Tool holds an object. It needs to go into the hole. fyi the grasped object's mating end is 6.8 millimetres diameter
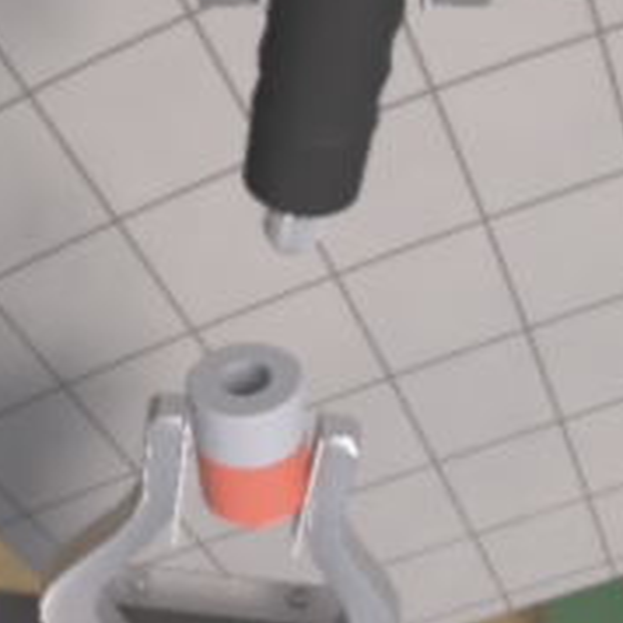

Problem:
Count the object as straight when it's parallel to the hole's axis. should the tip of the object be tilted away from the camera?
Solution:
no
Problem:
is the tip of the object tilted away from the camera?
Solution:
yes
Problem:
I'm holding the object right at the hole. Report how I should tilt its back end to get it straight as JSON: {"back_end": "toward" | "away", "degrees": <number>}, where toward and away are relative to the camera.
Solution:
{"back_end": "away", "degrees": 7}
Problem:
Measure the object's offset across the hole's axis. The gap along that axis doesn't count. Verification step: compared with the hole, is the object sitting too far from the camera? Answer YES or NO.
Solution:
NO
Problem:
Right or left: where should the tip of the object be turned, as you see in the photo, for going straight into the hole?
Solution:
right
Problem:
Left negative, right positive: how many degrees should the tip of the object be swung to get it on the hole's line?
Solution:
9°
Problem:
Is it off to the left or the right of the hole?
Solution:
right
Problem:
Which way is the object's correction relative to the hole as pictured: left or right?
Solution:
Left
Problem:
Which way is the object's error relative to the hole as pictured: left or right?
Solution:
Right
